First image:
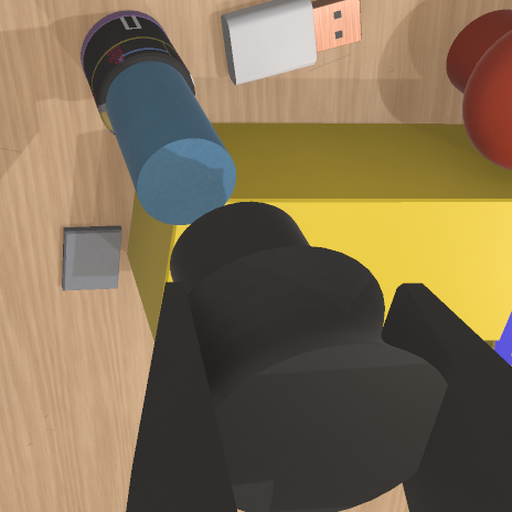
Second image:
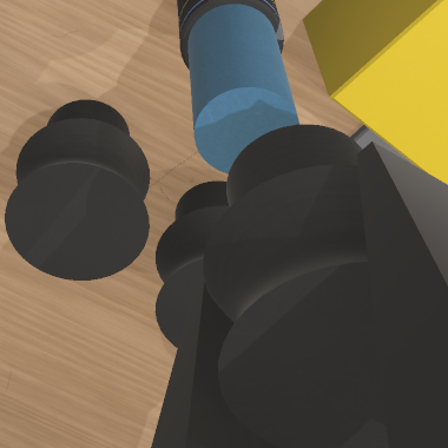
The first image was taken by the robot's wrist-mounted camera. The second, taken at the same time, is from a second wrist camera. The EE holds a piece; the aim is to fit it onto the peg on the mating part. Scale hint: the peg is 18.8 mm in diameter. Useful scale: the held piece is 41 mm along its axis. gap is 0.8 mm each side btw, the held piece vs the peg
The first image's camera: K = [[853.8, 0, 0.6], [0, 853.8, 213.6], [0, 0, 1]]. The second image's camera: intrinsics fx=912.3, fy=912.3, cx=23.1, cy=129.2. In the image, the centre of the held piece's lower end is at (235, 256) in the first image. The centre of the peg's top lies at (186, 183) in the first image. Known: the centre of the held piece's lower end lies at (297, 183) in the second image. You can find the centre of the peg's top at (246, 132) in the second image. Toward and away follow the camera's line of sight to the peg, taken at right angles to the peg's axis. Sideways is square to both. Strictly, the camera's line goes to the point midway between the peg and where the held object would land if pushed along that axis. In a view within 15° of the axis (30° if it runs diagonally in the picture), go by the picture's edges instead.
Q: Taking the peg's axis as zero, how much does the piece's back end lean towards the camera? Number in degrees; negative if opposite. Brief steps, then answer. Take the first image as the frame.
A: If it were straight, the piece would be seen about 38° from end-on
It's seen about 41° from end-on
Its back end leans 41 - 38 = 3° away from the camera, so its leading end points towards the camera
=> -3
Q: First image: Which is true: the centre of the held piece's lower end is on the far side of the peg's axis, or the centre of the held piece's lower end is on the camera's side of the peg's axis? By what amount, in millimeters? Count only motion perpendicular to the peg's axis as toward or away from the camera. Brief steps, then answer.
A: The first image: leading end at (235, 256), peg at (186, 183)
The second image: leading end at (297, 183), peg at (246, 132)
Let g be the gap along the axis, d the offset away from the first image's camera, and s the offset to the right in the first image
s ≈ 2.0 mm
In the first image it looks 15.1 mm out along the axis: 0.54 g + 0.84 d - 0.01 s = 15.1
In the second image it looks 6.7 mm across the axis (right is positive): 0.93 d + 0.37 s = 6.7
Solving: g = 18.0 mm, d = 6.4 mm
=> far side, 6.4 mm
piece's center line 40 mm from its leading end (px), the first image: (321, 434)
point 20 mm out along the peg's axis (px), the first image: (214, 241)
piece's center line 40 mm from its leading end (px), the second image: (354, 363)
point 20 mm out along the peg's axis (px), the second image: (256, 194)
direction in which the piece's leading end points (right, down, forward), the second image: [0.08, -0.52, 0.85]
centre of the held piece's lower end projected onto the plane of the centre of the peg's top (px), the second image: (284, 128)
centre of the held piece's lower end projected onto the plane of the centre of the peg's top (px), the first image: (208, 203)
